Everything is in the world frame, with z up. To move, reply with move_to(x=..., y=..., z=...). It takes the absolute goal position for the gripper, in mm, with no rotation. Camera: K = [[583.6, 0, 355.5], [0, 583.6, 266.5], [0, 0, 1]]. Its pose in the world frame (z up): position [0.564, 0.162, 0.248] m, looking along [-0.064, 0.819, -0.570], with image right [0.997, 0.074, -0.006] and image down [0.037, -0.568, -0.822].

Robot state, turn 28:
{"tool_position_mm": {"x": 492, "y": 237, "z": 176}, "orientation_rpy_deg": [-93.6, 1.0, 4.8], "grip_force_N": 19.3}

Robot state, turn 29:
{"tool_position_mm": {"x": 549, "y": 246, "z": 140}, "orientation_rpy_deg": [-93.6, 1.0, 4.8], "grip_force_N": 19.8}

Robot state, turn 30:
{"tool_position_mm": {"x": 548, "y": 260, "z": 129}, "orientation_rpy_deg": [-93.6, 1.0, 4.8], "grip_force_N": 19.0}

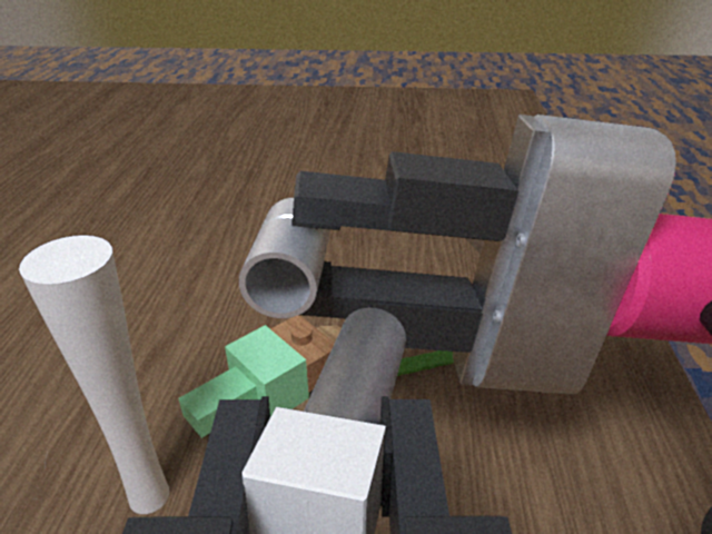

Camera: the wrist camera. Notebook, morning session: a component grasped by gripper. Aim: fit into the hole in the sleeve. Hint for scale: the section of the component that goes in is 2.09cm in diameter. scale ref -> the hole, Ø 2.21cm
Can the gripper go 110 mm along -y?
move_to(x=548, y=150, z=129)
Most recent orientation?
[-93.6, 1.0, 4.8]
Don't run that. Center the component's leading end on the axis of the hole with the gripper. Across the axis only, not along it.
move_to(x=515, y=261, z=138)
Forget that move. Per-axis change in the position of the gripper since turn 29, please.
{"x": -1, "y": 14, "z": -11}
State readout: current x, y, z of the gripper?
{"x": 548, "y": 260, "z": 129}
